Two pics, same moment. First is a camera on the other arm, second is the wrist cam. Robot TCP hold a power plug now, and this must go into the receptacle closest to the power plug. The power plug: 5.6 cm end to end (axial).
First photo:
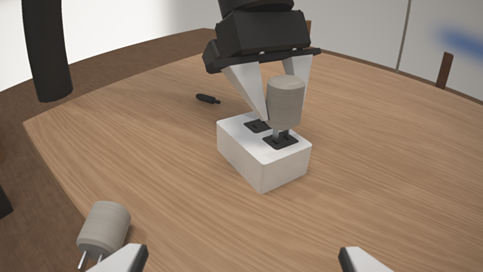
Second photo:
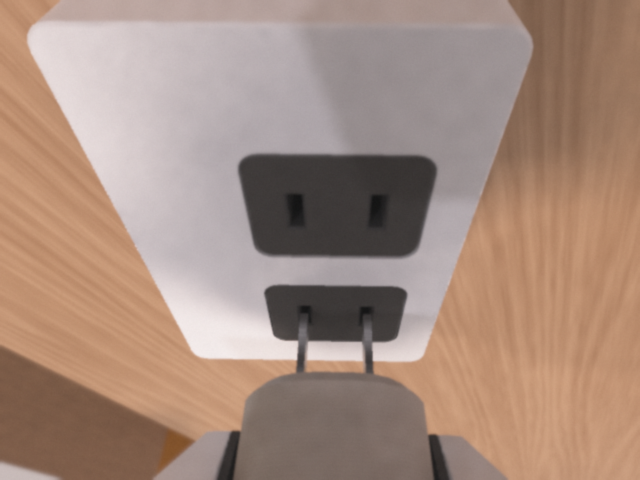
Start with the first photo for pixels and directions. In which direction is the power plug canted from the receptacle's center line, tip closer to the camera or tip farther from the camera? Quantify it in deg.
0 degrees
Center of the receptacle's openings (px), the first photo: (280, 140)
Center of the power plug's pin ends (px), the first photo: (280, 138)
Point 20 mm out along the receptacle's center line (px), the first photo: (282, 120)
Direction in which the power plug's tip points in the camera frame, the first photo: [-0.03, 0.85, 0.53]
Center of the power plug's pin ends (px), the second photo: (335, 320)
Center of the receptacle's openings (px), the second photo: (335, 316)
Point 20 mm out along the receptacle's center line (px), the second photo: (334, 413)
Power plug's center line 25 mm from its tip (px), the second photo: (333, 450)
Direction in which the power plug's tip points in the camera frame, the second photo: [0.02, -0.75, 0.66]
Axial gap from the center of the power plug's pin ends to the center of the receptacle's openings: 1.2 mm
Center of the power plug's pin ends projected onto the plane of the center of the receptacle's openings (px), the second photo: (335, 315)
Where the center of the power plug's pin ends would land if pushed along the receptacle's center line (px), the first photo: (280, 139)
